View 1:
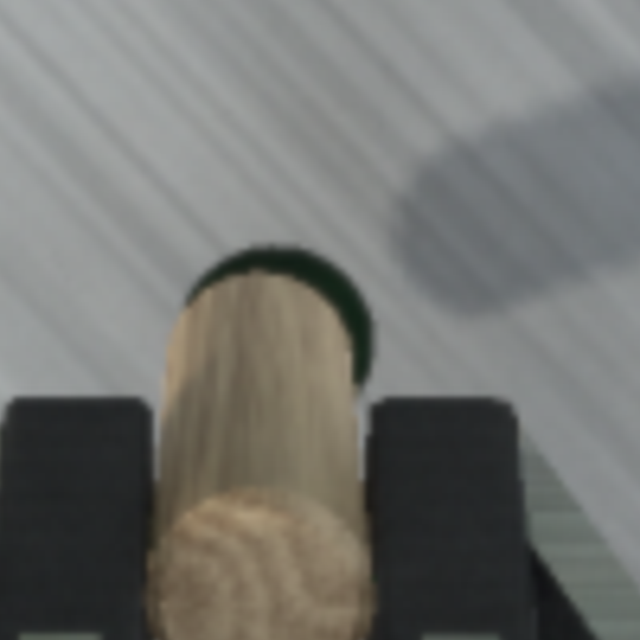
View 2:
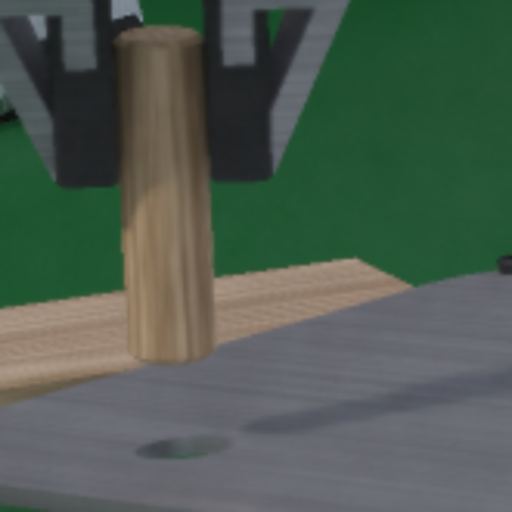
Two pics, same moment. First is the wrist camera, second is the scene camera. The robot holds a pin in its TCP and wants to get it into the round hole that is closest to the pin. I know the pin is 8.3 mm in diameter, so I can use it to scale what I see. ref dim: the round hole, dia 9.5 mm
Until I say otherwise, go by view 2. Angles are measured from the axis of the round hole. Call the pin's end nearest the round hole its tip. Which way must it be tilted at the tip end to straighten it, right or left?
right

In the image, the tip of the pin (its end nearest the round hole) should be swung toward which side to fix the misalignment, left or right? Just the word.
right

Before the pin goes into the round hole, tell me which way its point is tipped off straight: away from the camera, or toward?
Away

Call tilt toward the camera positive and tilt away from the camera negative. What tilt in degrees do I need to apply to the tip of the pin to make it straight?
+4°

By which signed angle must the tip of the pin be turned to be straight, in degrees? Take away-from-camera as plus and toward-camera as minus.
-4°

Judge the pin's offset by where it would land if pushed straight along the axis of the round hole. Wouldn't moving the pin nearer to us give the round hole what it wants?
Yes

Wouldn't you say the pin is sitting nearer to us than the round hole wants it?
No
